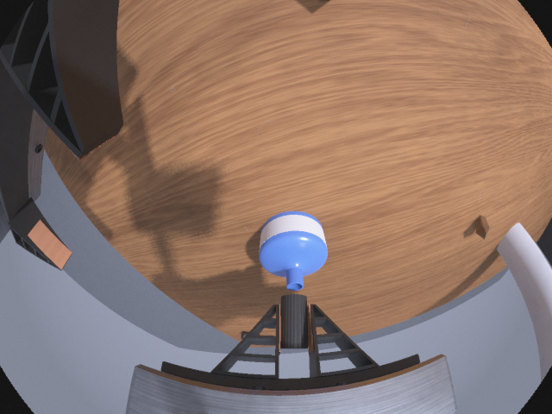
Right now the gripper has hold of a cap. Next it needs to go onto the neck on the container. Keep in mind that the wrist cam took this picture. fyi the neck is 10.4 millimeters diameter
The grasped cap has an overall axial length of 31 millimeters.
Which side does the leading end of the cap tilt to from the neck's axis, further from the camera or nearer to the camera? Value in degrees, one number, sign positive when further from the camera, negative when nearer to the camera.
-10
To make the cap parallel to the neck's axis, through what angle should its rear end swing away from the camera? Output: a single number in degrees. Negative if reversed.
-10
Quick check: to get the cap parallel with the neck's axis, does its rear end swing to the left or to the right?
Right
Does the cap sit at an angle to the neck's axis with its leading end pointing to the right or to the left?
Right
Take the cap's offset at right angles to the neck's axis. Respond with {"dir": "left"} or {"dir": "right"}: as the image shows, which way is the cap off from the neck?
{"dir": "left"}
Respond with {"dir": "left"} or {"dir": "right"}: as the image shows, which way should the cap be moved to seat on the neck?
{"dir": "right"}
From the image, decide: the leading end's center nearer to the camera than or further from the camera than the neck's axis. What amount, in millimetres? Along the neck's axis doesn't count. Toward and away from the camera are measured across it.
Further, 3.9 mm
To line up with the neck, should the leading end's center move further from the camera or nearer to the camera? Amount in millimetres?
Nearer, 3.9 mm
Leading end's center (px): [293, 297]
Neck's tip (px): [295, 286]
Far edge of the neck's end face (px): [295, 290]
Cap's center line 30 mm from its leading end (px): [293, 346]
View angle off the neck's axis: 61°
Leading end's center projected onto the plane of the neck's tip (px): [293, 290]
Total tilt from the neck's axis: 10°
